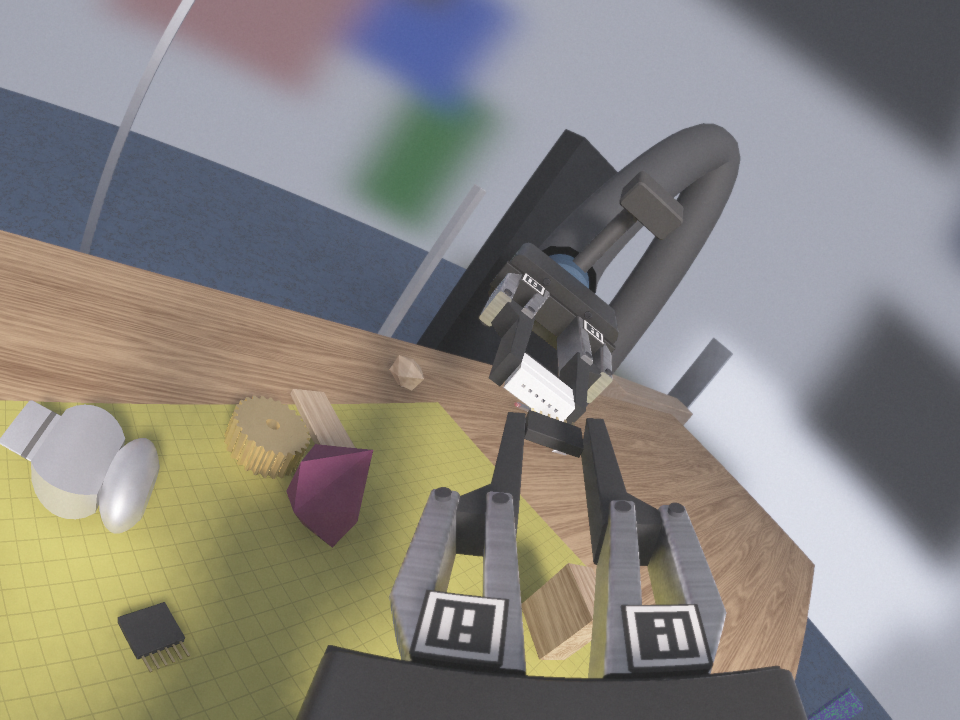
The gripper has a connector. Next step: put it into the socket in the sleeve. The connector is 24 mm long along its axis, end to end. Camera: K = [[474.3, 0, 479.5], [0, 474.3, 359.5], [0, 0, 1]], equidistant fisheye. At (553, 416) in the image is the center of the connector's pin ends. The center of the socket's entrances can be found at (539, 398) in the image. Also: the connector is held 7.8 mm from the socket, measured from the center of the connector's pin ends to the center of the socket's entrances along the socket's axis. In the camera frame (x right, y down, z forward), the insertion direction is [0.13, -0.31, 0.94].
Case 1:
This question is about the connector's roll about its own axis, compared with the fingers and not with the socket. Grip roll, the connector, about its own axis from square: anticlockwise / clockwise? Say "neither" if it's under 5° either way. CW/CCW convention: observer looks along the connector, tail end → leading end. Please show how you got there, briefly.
Across its leading end, its midline runs from (531, 408) to (574, 423)
Square in the fingers, that would run from (530, 414) to (575, 418)
So it's rolled about 16° clockwise
=> clockwise

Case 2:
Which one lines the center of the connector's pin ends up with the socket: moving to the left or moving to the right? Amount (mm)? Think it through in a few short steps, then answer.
Leading end at (553, 416), socket at (539, 398)
Gap along the axis ≈ 7.8 mm
Pushed straight in, it lands at (552, 408)
Its miss has a component of 13.0 px to the right
Scale that way ≈ 2.39 px/mm
Offset = 13.0 / 2.39 = 5.4 mm
=> 5.4 mm left

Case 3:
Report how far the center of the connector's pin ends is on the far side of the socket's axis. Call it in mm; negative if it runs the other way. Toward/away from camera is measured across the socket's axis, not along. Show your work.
Leading end at (553, 416), socket at (539, 398)
Gap along the axis ≈ 7.8 mm
Pushed straight in, it lands at (552, 408)
Its miss has a component of 10.1 px further from the camera
Scale that way ≈ 2.2 px/mm
Offset = 10.1 / 2.2 = 4.6 mm
=> 4.6

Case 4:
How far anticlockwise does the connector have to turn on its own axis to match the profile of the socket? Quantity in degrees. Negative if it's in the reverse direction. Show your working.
Across its leading end, its midline runs from (531, 408) to (574, 423)
Matched to the socket, that would run from (535, 403) to (570, 429)
So it's rolled about 18° anticlockwise
=> -18

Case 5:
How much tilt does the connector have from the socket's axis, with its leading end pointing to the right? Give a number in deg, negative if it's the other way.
0

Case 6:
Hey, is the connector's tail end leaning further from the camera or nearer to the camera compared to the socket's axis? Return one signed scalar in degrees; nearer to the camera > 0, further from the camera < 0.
0

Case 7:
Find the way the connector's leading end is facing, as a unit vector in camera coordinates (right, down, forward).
[0.13, -0.31, 0.94]

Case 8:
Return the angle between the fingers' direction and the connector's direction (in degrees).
4

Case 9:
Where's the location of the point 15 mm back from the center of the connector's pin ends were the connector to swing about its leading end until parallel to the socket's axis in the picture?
(553, 433)
